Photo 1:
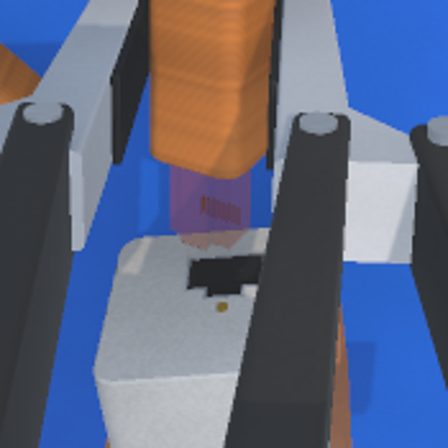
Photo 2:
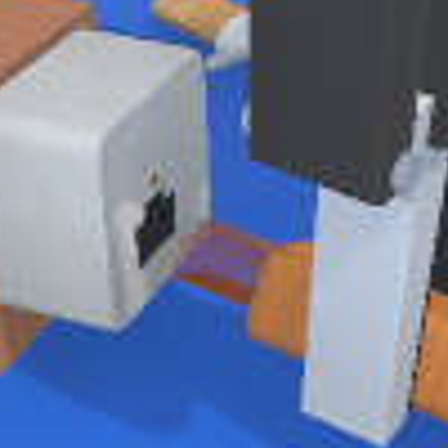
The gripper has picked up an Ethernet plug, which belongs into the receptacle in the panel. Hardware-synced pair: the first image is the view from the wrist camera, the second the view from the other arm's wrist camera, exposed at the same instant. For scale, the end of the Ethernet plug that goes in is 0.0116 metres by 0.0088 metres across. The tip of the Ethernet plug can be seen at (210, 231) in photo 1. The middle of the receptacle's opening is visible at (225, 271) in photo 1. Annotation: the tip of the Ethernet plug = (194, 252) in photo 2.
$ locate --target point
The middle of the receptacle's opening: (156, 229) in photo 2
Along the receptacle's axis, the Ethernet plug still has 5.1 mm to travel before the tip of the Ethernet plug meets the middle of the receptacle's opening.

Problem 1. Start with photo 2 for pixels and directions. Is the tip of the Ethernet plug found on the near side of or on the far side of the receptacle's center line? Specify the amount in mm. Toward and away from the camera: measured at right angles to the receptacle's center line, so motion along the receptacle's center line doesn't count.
4 mm to the far side

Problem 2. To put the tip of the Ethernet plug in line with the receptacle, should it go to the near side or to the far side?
Near side

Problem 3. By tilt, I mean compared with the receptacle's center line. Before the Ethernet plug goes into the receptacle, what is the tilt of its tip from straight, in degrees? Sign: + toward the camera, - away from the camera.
-3°

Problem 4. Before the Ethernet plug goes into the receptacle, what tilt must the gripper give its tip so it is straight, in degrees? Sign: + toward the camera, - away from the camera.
+3°

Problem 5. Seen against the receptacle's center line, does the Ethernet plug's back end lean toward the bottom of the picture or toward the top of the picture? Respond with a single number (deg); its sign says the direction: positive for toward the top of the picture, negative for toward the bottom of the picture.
-9

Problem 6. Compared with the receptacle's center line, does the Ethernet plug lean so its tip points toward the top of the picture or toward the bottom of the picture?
Up

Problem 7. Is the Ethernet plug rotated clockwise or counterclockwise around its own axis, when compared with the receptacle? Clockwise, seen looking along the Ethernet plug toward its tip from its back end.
Clockwise

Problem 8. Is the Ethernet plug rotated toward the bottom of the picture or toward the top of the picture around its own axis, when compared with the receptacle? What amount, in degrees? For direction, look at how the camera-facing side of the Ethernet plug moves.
26° up

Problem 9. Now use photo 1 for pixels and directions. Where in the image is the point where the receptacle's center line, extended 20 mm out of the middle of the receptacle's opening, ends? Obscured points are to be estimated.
(209, 171)

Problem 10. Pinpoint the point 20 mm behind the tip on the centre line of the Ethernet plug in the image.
(211, 124)

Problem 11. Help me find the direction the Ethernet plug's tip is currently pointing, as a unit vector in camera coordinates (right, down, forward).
[-0.03, 0.95, 0.31]

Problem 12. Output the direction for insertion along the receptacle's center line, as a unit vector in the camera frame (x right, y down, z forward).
[0.11, 0.91, 0.39]

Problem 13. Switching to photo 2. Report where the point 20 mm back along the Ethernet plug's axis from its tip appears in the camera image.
(305, 298)

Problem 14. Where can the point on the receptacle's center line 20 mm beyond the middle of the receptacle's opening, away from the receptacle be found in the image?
(276, 256)

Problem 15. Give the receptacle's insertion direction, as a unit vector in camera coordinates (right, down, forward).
[-0.94, -0.21, 0.28]

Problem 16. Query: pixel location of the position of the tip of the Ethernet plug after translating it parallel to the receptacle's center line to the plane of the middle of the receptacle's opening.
(164, 245)

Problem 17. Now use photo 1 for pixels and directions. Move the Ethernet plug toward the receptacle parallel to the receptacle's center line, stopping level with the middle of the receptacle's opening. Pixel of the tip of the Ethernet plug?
(214, 255)
